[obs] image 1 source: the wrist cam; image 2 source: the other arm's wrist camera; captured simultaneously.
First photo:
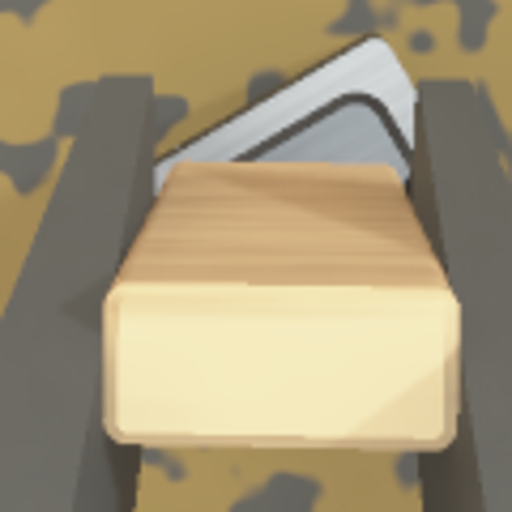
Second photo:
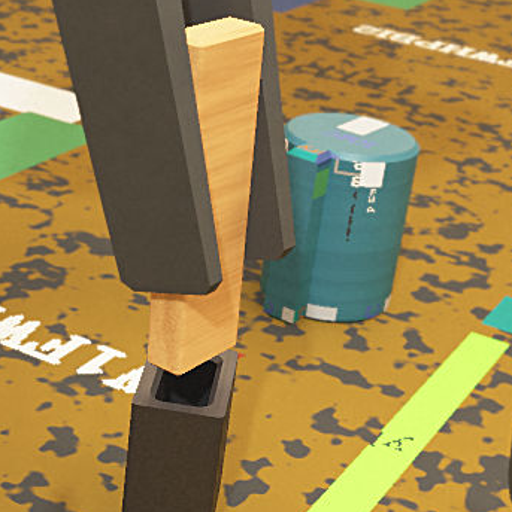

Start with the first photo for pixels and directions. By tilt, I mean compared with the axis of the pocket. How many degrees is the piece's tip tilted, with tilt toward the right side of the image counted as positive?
-2°

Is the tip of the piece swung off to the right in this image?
No.

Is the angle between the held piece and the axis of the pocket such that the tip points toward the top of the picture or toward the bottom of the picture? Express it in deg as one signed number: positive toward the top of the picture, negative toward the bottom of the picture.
1

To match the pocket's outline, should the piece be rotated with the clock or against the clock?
against

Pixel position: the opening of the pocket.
[291, 209]

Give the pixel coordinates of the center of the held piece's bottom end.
[282, 214]

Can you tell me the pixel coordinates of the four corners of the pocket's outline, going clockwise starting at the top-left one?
[157, 218], [365, 95], [428, 201], [219, 323]

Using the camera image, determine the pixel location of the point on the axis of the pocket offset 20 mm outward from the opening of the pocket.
[281, 245]

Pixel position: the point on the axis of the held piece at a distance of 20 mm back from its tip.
[282, 261]

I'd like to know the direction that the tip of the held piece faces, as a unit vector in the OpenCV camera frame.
[0.03, -0.07, 1.00]

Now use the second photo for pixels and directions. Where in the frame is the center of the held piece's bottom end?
[192, 354]

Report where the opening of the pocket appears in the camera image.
[187, 376]

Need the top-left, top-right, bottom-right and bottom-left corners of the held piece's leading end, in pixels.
[150, 363], [205, 334], [232, 346], [178, 376]

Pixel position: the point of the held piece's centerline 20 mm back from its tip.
[200, 233]

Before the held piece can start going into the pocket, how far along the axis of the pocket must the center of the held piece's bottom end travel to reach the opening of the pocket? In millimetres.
3.6 mm

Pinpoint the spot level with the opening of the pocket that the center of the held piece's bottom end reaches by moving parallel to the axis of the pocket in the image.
[189, 375]

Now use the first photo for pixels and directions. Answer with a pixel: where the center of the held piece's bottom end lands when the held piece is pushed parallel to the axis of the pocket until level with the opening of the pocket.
[284, 208]

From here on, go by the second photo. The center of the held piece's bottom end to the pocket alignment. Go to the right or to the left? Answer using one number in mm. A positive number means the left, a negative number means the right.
0.3
